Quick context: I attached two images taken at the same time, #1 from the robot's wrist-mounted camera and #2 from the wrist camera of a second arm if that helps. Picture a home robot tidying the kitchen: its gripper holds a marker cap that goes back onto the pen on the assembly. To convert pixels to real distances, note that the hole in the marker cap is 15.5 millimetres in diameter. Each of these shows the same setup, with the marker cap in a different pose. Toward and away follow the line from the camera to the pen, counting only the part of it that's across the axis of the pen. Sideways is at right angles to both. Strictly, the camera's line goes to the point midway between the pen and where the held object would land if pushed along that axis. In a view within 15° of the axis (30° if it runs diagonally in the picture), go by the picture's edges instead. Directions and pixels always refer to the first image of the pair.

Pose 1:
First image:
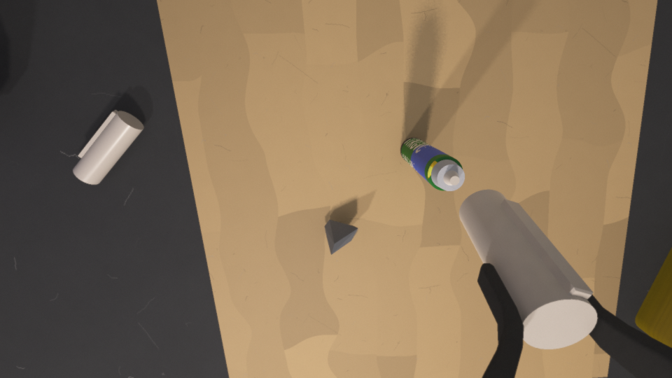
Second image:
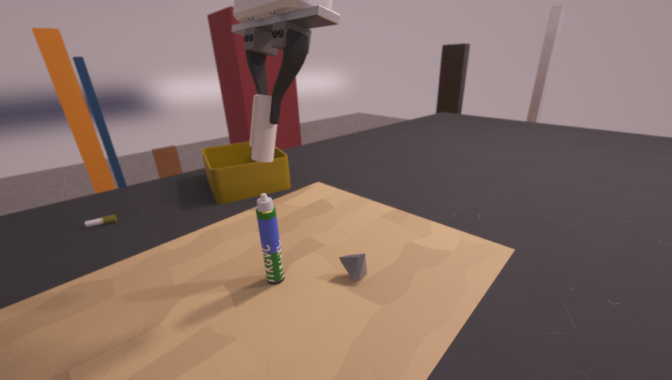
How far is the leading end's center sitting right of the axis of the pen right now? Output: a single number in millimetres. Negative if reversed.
1
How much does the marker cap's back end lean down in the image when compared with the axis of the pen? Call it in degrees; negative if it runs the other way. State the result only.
14
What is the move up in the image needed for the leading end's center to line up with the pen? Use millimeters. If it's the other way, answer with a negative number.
4
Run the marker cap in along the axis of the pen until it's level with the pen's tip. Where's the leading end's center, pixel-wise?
[456, 189]
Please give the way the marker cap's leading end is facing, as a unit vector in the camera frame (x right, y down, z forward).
[0.01, -0.49, 0.87]
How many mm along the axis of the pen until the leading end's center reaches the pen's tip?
31 mm

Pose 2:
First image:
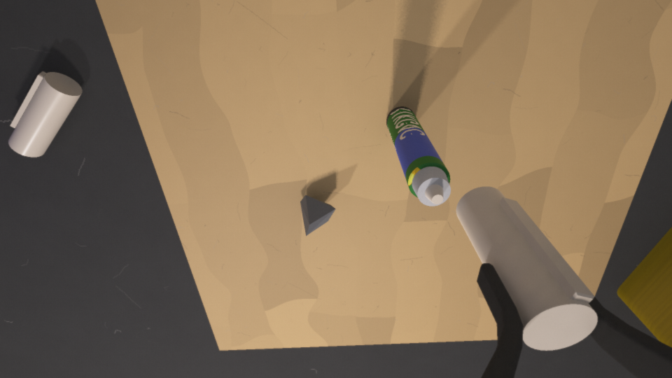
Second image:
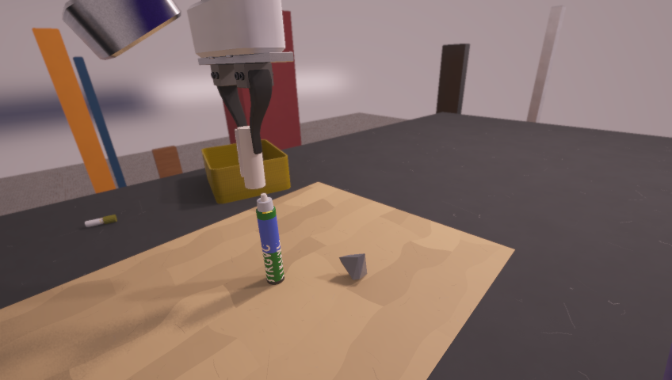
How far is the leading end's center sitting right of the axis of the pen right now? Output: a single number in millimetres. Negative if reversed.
13
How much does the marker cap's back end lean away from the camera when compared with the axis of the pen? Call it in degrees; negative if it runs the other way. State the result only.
4
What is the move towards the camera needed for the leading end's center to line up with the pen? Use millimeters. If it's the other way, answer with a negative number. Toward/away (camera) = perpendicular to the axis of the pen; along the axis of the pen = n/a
9
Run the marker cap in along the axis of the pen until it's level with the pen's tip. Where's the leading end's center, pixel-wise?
[477, 201]
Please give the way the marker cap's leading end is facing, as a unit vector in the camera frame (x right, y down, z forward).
[-0.03, -0.53, 0.85]
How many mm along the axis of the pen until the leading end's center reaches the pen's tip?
4 mm

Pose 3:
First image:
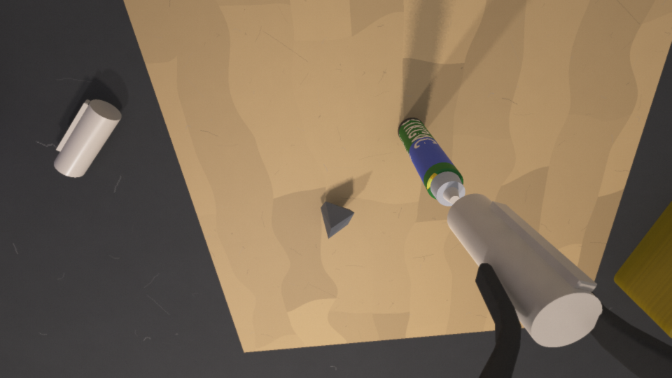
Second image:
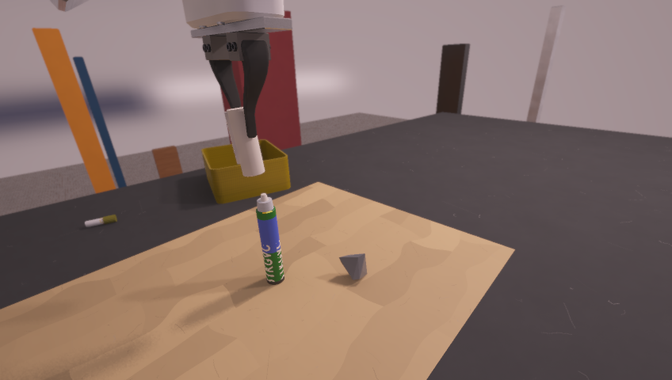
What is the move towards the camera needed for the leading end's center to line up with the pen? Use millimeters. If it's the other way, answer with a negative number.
-7
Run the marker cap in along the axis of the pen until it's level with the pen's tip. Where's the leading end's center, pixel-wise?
[451, 186]
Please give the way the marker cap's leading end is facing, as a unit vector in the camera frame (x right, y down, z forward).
[-0.11, -0.43, 0.90]
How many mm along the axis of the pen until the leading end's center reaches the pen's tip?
23 mm
